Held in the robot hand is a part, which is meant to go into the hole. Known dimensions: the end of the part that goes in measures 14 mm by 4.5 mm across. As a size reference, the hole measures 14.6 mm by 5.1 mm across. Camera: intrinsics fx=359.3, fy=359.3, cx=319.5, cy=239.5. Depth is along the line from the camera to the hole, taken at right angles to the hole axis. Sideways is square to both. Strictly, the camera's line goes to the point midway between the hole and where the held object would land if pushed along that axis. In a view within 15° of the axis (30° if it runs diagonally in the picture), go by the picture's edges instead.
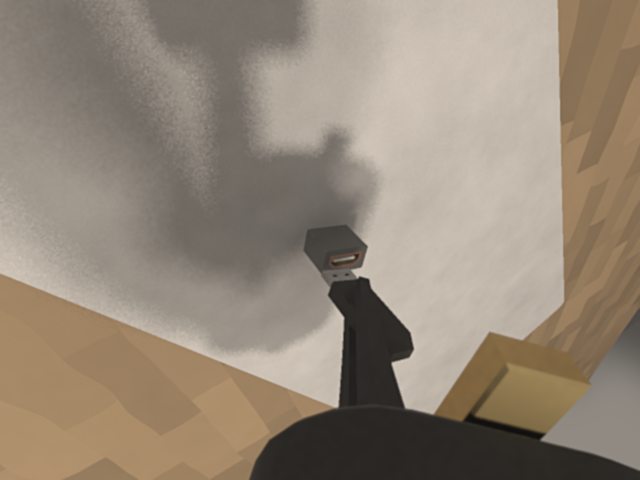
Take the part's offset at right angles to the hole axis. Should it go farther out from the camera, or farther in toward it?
Farther out from the camera, 6.0 mm.

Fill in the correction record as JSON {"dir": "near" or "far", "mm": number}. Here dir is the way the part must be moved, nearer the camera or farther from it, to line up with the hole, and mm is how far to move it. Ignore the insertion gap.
{"dir": "far", "mm": 6.0}

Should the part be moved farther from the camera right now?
Yes

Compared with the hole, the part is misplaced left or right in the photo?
Left

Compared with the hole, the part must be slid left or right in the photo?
Right

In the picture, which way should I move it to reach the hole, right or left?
right

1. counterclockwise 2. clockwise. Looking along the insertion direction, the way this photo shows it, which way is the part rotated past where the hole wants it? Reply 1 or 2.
2

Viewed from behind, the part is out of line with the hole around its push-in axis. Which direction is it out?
Clockwise

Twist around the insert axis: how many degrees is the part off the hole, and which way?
7.0°, clockwise
